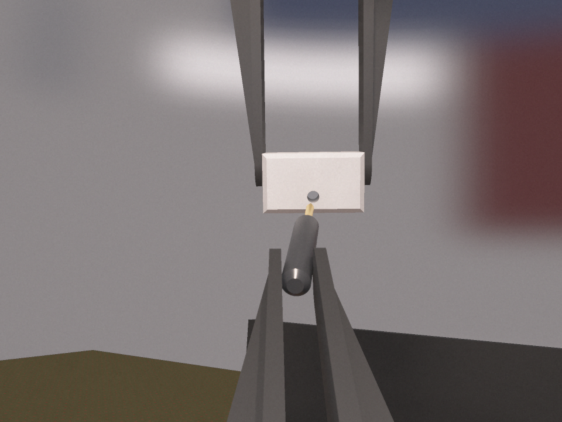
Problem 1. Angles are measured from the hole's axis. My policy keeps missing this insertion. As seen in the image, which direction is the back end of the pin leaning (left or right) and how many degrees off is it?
Left, 5 degrees
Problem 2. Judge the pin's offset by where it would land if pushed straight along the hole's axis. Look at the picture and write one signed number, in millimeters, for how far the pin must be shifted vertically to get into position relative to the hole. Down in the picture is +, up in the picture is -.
-2.7 mm
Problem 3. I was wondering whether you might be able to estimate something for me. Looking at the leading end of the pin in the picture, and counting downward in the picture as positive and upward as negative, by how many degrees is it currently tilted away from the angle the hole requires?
-14°
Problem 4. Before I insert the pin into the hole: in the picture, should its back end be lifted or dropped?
Lifted
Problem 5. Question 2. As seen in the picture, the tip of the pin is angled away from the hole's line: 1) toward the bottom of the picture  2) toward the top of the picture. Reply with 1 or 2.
2
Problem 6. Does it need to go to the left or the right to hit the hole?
right
